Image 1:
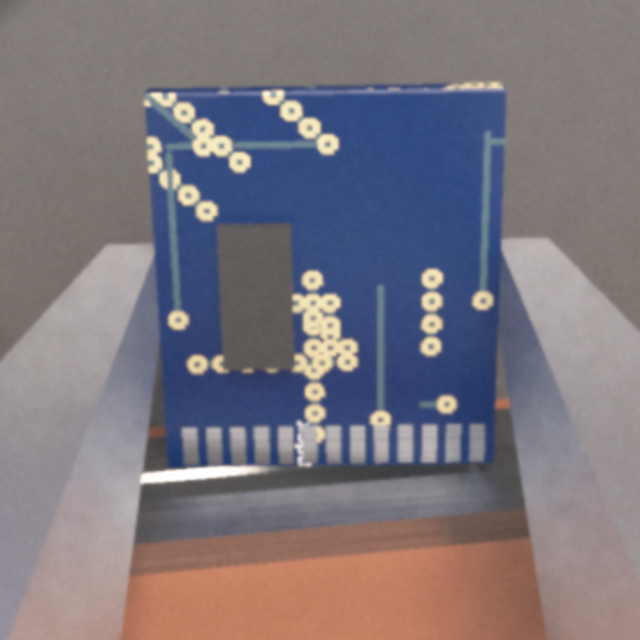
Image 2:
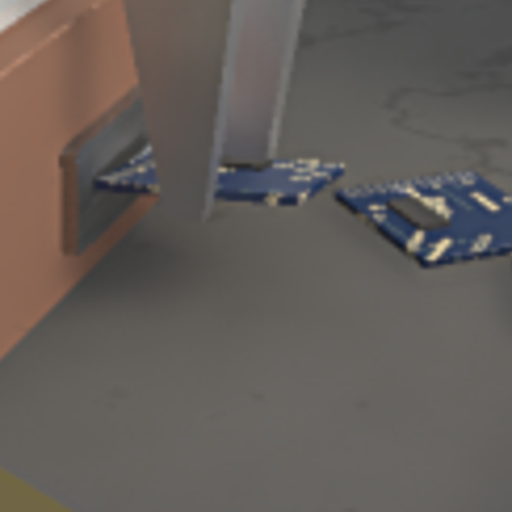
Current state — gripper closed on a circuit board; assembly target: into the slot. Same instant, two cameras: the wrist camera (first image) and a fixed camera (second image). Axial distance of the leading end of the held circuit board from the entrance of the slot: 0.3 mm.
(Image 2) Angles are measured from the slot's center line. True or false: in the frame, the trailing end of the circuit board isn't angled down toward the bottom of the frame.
True
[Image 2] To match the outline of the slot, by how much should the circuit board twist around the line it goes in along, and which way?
Anticlockwise, 9°.
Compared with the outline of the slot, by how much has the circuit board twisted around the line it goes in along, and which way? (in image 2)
Clockwise, 9°.
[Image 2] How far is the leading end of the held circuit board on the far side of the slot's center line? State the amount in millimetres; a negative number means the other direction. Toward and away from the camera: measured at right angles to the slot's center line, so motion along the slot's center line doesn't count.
-1.7
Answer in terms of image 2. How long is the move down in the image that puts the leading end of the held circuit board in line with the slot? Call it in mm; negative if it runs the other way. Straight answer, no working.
-1.8
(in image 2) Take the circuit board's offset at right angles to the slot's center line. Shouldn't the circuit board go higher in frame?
Yes
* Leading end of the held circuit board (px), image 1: (330, 461)
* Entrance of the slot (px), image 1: (306, 473)
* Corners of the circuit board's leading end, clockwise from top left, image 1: (169, 459), (491, 454), (493, 464), (168, 469)
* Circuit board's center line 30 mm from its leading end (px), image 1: (325, 129)
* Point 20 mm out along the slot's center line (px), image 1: (304, 252)
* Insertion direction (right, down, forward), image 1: [0.01, 0.93, 0.36]
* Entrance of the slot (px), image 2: (126, 159)
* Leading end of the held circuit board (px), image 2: (123, 170)
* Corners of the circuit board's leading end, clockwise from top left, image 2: (93, 180), (151, 151), (151, 160), (93, 190)
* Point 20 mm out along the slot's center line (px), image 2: (243, 174)
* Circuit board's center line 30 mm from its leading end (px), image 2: (302, 183)
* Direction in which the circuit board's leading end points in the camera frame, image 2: [-0.94, -0.02, 0.35]
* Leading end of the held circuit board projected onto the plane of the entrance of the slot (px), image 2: (121, 169)
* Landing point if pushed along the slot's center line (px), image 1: (330, 465)
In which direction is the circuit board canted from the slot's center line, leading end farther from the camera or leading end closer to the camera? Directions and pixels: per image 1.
Farther
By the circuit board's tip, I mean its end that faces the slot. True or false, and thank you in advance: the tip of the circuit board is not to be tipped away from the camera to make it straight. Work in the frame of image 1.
True
